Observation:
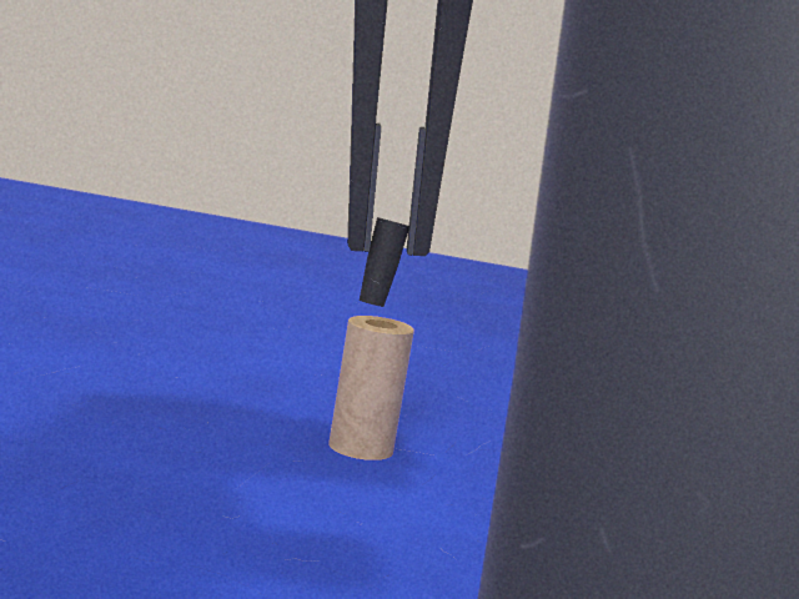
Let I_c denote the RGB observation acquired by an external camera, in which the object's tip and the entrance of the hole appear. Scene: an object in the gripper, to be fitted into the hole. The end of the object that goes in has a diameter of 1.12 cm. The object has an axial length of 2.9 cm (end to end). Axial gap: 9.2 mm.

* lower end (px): x=371, y=303
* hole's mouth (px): x=381, y=324
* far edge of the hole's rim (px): x=381, y=320
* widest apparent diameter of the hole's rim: 33 px
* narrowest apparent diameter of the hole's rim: 7 px
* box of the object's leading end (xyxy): [358, 300, 383, 307]
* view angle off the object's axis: 86.1 deg
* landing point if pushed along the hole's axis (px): x=367, y=329
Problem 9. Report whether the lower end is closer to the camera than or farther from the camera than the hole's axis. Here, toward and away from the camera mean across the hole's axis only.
closer
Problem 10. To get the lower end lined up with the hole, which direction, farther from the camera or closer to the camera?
farther
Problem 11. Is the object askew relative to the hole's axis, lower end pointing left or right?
left
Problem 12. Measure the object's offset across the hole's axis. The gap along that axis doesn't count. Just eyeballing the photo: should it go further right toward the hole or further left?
It should go further right.
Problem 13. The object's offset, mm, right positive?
-4.7 mm
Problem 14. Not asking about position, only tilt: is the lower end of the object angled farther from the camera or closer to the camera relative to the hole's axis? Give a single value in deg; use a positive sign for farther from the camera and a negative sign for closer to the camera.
-7.8
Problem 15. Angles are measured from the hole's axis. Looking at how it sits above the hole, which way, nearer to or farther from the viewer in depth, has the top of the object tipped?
Away from the viewer
